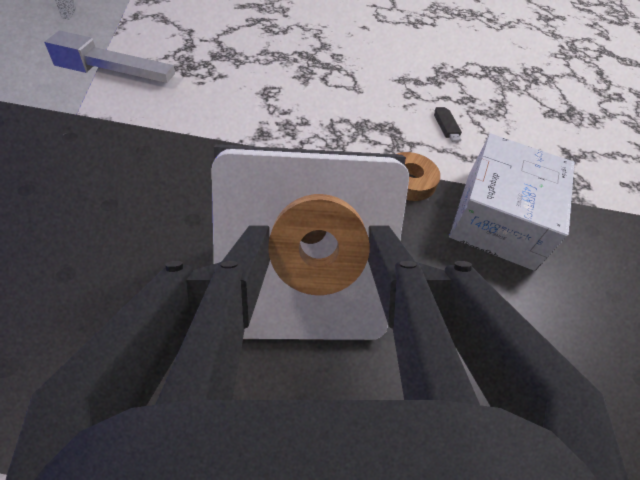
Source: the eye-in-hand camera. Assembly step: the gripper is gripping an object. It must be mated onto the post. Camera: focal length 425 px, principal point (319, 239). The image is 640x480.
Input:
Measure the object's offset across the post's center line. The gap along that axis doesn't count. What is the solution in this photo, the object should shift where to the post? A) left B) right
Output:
A
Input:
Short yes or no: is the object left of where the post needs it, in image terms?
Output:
No
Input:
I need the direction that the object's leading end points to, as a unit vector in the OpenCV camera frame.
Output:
[0.00, -0.30, 0.95]
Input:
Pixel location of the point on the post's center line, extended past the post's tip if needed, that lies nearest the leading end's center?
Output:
(311, 232)
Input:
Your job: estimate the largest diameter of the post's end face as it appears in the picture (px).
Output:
32 px
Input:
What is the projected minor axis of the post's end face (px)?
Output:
30 px
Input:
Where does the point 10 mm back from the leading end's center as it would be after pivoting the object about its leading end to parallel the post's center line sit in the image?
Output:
(321, 250)
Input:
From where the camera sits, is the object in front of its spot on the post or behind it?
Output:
behind
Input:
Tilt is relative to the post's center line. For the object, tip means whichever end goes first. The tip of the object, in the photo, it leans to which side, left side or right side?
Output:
right
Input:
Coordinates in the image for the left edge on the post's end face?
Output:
(295, 232)
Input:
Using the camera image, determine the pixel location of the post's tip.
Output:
(310, 229)
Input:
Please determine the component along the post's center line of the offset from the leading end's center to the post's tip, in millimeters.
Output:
4.3 mm
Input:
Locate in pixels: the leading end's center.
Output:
(319, 240)
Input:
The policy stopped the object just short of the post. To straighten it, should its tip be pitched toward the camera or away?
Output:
Its tip should be pitched toward the camera.
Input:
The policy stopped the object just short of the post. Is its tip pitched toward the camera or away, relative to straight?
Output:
Its tip is pitched away from the camera.
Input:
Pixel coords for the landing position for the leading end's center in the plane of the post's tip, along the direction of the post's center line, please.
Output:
(318, 237)
